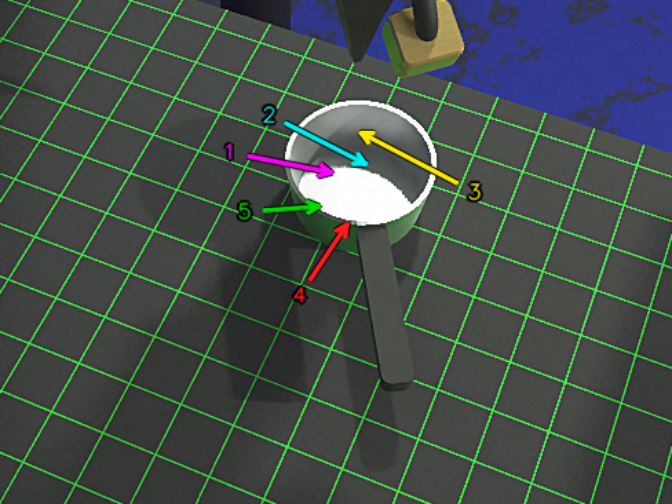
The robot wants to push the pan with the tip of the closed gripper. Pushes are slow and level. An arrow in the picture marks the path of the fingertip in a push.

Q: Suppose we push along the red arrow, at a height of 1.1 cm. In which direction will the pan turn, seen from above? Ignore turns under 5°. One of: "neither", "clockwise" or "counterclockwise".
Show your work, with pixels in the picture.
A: The push goes from (310, 279) to (346, 224).
In the picture, it goes mostly up.
The center of mass is at (360, 195). Projected to the push's height, it's at (359, 201).
The push's line passes through the center of mass.
Pushing up, through the center of mass, slides it with almost no turn.
Answer: neither
